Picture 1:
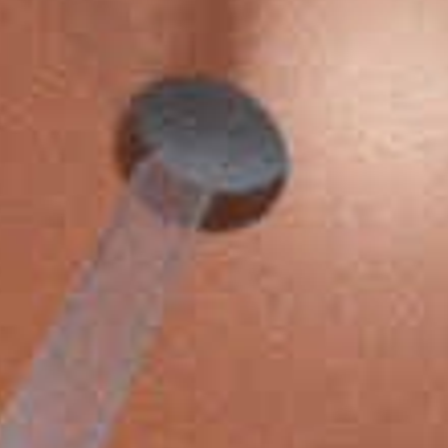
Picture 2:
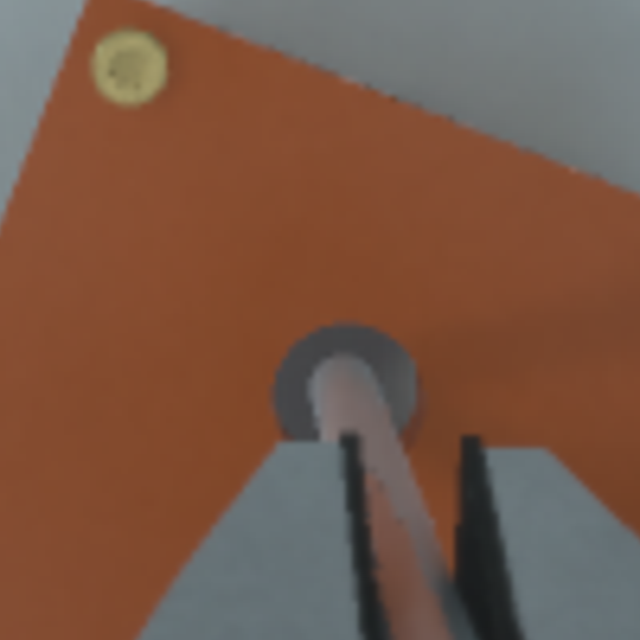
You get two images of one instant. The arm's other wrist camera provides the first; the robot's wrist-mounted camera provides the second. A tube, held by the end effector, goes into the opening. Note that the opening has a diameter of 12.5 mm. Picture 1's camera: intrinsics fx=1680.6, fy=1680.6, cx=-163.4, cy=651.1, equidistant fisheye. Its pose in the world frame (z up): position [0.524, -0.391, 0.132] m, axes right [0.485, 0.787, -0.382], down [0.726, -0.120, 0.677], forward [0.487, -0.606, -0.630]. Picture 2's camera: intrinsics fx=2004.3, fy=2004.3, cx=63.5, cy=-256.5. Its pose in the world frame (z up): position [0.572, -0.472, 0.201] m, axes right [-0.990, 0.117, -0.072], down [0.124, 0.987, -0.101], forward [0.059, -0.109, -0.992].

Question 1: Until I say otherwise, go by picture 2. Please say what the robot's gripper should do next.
It's lined up and straight, so slide it straight in.
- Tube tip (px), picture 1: (173, 183)
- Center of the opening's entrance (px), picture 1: (200, 156)
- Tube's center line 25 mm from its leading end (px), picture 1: (72, 388)
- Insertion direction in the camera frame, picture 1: [0.38, -0.68, 0.63]
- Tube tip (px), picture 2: (343, 389)
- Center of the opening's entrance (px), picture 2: (348, 400)
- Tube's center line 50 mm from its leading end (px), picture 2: (403, 583)
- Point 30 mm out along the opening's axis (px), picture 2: (379, 500)
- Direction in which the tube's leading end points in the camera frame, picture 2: [0.07, 0.10, 0.99]
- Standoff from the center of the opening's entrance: 0.27 cm
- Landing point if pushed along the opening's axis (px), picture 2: (341, 382)
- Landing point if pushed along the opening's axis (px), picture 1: (182, 166)

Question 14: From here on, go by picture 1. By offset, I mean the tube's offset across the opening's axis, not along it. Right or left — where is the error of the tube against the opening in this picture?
Left

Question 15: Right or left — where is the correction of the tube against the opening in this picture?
Right
